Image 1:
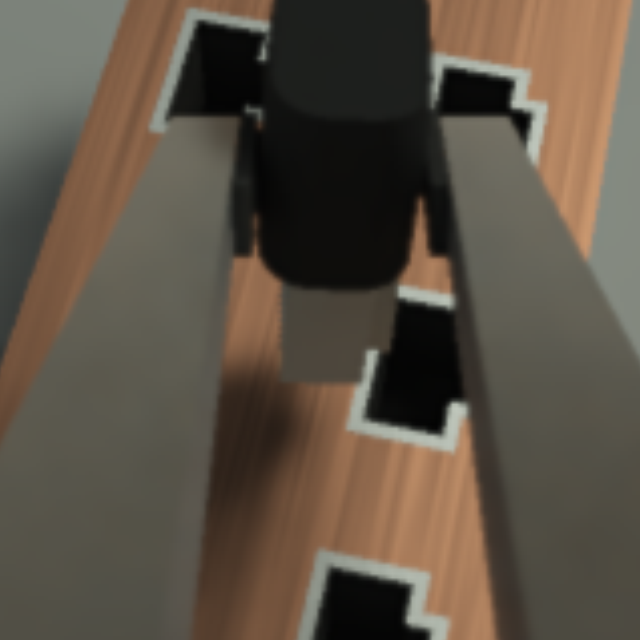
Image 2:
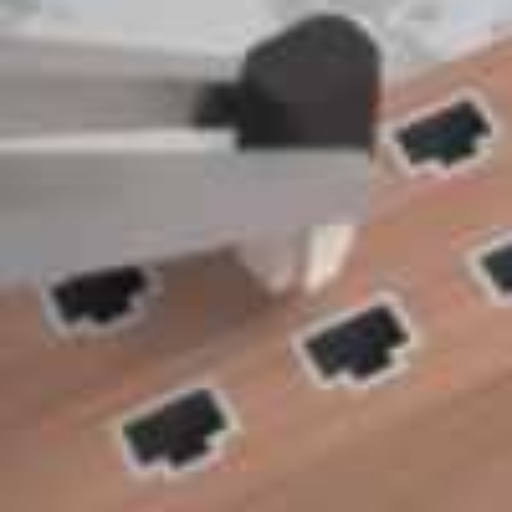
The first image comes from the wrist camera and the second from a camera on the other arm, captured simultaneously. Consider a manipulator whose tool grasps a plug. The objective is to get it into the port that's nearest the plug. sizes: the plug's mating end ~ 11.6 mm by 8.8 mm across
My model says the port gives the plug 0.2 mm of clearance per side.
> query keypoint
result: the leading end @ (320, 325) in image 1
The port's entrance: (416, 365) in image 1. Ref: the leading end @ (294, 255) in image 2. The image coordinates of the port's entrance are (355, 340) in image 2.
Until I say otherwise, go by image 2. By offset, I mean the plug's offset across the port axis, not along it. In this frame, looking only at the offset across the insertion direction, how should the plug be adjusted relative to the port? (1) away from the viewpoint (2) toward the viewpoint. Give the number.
2

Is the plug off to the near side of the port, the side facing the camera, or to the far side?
far

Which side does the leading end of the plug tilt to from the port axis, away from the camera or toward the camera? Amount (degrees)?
toward, 1 deg

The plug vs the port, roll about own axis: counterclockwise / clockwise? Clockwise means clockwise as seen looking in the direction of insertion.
counterclockwise

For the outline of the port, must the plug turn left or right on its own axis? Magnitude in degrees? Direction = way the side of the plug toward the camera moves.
left, 13 deg

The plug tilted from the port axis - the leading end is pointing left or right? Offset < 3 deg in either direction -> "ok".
left

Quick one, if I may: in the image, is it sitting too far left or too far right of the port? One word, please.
left

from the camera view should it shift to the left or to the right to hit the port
to the right
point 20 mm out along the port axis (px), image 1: (425, 257)
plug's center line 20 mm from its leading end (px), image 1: (338, 168)
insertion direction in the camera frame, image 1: [0.00, 0.55, 0.84]
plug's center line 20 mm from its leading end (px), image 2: (304, 144)
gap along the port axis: 11.2 mm
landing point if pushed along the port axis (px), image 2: (305, 308)
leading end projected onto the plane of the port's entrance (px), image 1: (321, 381)

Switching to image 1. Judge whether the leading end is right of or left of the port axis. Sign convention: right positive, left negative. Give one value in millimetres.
-8.2

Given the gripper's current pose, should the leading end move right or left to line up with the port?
right

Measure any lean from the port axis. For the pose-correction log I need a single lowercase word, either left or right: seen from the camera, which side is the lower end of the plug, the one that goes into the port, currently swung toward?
left

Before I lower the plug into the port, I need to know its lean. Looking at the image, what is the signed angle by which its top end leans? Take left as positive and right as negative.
-3°
